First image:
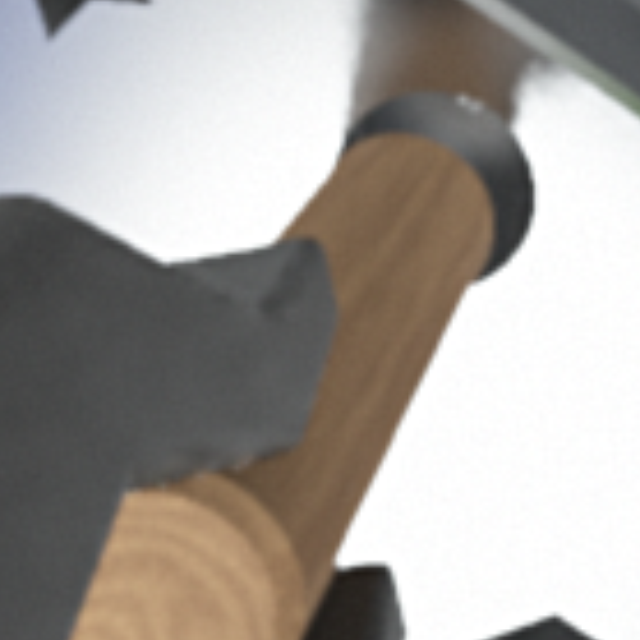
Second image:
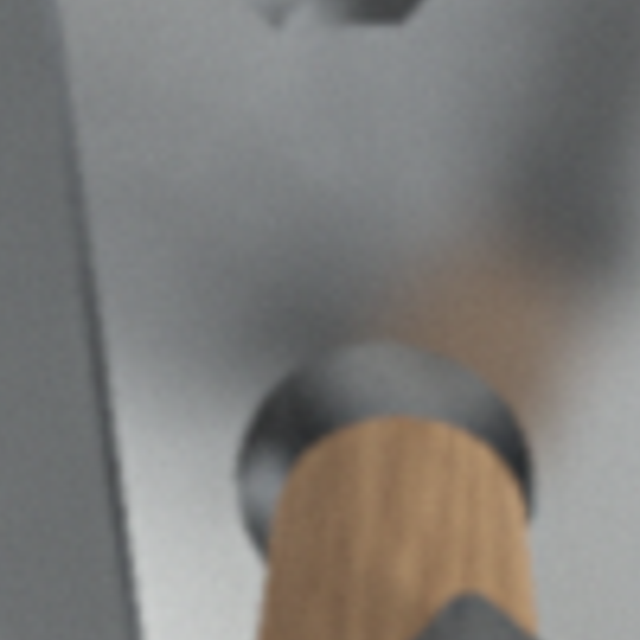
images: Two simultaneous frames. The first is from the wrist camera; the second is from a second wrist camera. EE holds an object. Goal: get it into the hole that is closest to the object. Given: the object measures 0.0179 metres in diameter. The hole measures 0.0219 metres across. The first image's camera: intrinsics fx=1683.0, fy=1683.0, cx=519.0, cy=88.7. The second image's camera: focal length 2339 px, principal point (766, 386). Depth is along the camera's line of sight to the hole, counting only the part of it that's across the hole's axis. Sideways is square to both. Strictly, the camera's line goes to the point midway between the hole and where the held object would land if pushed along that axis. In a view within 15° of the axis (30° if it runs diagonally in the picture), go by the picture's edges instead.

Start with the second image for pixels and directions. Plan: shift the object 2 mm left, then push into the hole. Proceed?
No. Tilt the object's tail end 5° left, pivoting on its tip. Then make that move, and guide it straight in.
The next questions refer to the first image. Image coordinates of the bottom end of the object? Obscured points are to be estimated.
(407, 214)
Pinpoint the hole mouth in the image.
(433, 194)
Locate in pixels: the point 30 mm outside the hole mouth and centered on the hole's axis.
(386, 308)
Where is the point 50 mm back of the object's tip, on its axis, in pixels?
(248, 461)
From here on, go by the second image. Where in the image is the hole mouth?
(386, 486)
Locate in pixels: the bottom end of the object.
(400, 526)
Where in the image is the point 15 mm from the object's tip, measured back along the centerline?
(398, 616)
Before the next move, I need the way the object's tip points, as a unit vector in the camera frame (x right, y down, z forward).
[-0.14, -0.34, 0.93]
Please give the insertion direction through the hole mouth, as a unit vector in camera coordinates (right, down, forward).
[-0.07, -0.29, 0.95]
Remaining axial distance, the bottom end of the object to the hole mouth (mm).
5 mm
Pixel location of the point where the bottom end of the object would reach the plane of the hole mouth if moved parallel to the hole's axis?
(406, 501)
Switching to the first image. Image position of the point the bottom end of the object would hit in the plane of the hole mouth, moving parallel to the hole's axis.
(415, 197)
